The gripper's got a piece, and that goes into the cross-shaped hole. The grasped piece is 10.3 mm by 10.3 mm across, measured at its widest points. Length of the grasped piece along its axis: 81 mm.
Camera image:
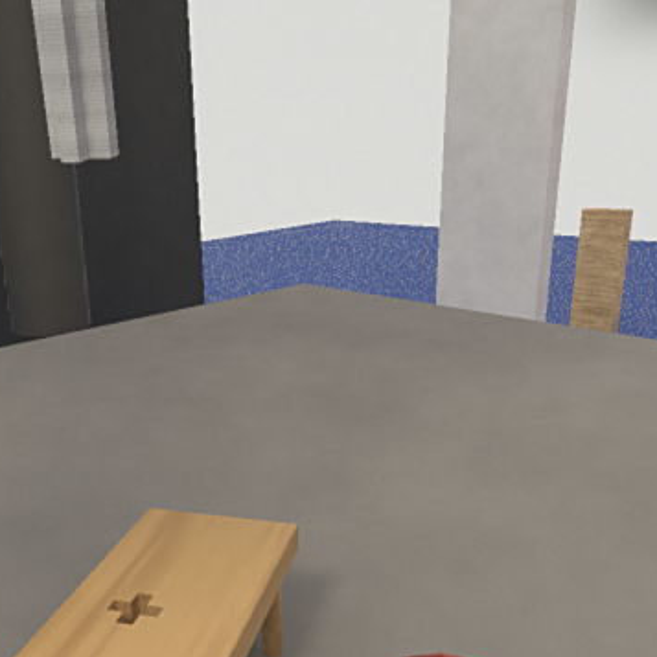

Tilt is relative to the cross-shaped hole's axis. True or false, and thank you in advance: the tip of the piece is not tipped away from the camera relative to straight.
False
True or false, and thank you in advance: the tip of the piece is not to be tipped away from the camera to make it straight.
True
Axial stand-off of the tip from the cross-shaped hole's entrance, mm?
85 mm
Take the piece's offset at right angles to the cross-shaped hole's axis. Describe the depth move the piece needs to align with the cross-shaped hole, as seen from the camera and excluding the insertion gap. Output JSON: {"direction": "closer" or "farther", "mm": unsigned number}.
{"direction": "farther", "mm": 1}
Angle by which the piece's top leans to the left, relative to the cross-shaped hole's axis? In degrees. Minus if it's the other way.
0.5
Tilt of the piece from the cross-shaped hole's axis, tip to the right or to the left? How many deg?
right, 0.5°
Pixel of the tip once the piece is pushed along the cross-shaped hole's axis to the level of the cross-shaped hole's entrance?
[132, 612]
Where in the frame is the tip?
[85, 157]
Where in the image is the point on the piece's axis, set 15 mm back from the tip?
[73, 53]
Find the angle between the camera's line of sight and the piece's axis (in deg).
82.1°
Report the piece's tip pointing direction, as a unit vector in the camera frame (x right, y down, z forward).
[0.06, 0.88, 0.46]
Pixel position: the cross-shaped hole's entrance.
[135, 608]
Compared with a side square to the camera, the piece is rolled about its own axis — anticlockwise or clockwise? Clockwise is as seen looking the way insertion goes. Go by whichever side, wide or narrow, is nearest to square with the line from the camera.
clockwise
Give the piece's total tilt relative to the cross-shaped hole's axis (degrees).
6.5°
